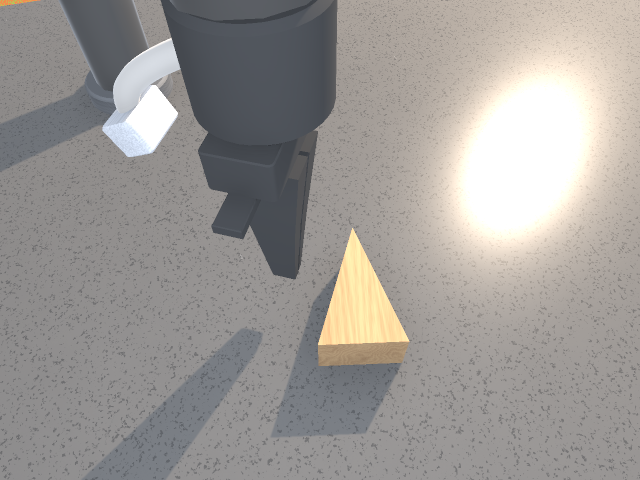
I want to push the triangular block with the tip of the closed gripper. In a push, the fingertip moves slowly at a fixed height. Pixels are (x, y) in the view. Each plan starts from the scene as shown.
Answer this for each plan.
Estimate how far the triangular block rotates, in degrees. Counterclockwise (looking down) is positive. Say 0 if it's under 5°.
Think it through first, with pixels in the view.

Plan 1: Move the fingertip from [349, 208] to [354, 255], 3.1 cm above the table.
Center of mass: [358, 312]
Looking along the push, its line passes 0.1 cm left of the center of mass.
That leaves almost no lever to turn it.
Answer: 0

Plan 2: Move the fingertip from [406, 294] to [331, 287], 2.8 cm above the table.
Center of mass: [358, 312]
Looking along the push, its line passes 1.3 cm right of the center of mass.
Pushing on the right turns it counterclockwise.
Answer: 46

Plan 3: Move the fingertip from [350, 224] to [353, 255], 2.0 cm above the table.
Center of mass: [358, 312]
Looking along the push, its line passes 0.1 cm left of the center of mass.
That leaves almost no lever to turn it.
Answer: 0

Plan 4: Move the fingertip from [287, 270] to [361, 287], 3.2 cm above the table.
Center of mass: [358, 312]
Looking along the push, its line passes 1.3 cm left of the center of mass.
Pushing on the left turns it clockwise.
Answer: -21

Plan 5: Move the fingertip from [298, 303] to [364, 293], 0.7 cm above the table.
Center of mass: [358, 312]
Looking along the push, its line passes 2.1 cm left of the center of mass.
Pushing on the left turns it clockwise.
Answer: -34

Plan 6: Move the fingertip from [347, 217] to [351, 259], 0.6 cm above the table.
Center of mass: [358, 312]
The line of the push goes through the center of mass.
That leaves almost no lever to turn it.
Answer: 0
